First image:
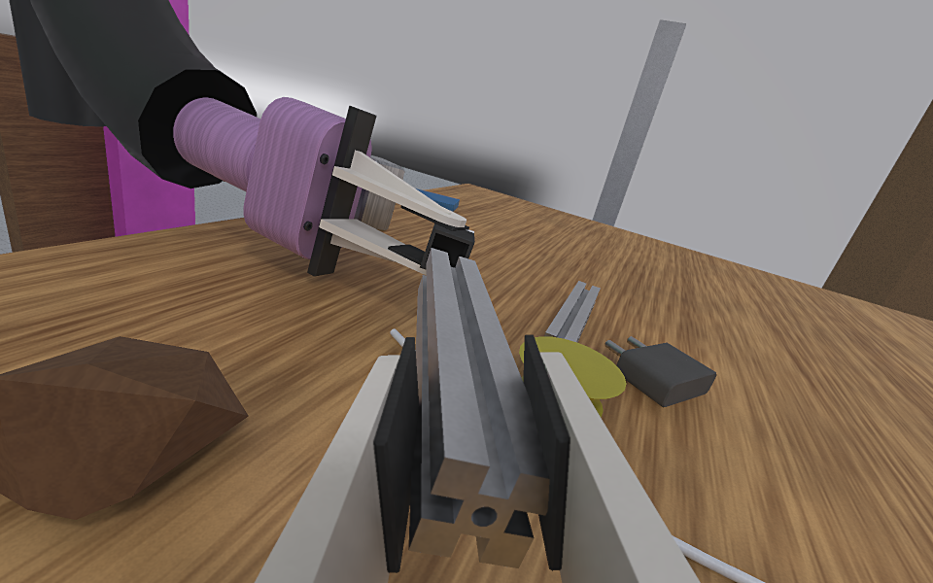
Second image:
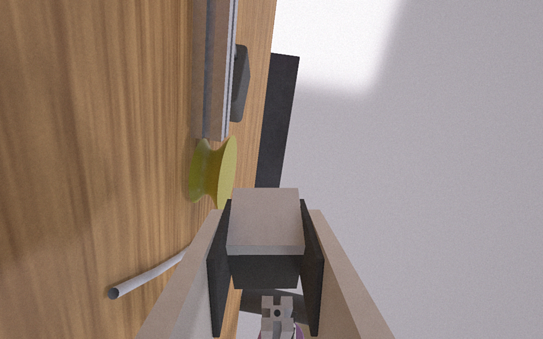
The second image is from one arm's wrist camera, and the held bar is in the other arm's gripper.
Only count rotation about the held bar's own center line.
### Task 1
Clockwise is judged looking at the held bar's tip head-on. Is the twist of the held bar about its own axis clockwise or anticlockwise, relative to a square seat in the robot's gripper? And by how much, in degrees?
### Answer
20 degrees anticlockwise
